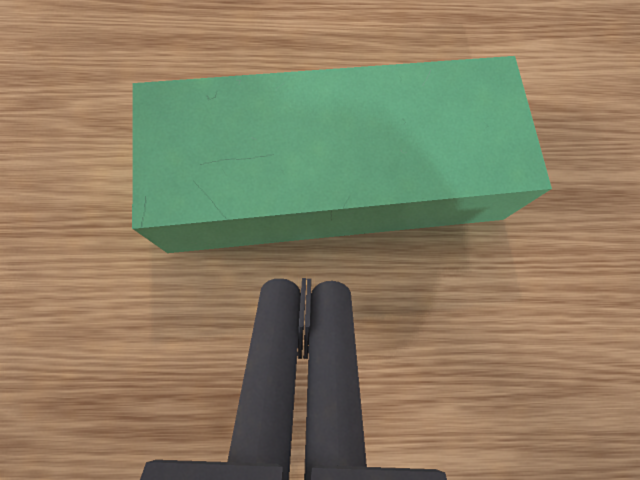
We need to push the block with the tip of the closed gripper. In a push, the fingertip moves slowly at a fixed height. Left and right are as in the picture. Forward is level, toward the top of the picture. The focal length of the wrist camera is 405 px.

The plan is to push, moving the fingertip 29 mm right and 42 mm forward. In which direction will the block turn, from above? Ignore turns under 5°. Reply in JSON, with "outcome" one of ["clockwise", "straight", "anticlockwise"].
{"outcome": "anticlockwise"}
